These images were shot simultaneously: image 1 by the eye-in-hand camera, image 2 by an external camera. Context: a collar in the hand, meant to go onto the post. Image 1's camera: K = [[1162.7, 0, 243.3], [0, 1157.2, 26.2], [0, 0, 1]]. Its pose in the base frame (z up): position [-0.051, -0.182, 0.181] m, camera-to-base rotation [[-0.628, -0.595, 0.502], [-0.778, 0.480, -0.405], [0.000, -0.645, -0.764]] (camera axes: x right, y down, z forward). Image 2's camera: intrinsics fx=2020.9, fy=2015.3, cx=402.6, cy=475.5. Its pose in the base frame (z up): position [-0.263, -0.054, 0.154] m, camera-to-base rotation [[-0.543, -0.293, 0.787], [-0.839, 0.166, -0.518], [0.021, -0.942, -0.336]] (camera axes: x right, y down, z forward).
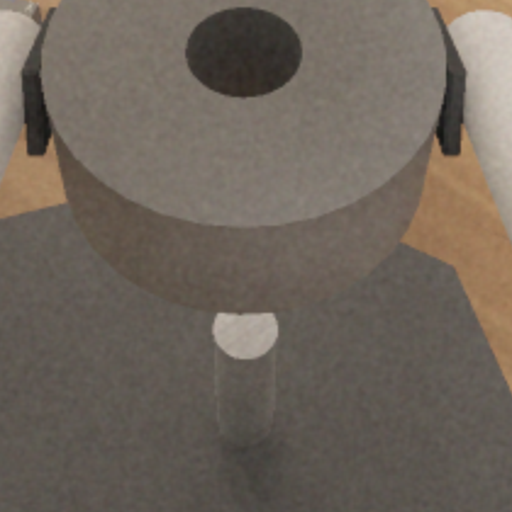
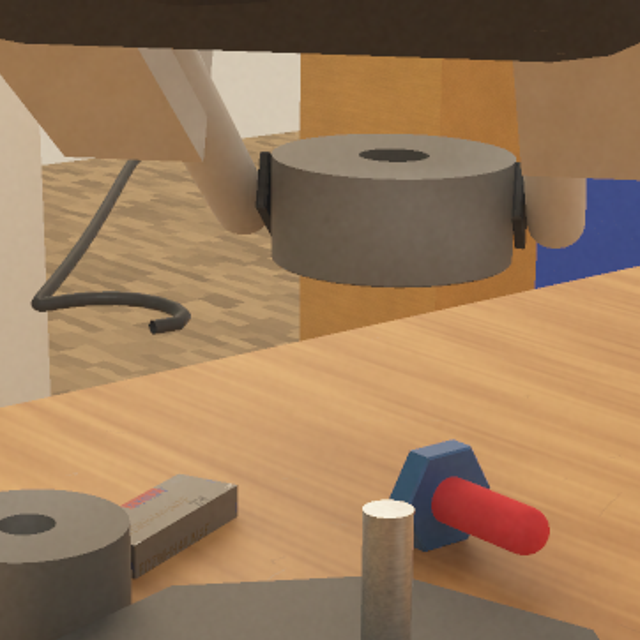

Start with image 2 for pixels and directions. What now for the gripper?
It's lined up and straight, so guide it straight on.
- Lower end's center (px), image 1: (243, 149)
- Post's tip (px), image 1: (245, 328)
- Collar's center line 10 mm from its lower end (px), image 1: (243, 92)
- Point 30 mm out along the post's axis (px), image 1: (245, 212)
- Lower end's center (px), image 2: (391, 258)
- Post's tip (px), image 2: (388, 508)
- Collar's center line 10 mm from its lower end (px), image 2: (393, 196)
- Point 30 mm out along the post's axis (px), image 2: (391, 336)
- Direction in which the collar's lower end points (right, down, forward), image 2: [-0.02, 0.94, 0.34]
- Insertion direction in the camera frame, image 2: [-0.02, 0.94, 0.34]
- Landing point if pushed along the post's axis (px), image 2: (386, 508)
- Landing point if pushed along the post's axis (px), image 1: (243, 328)
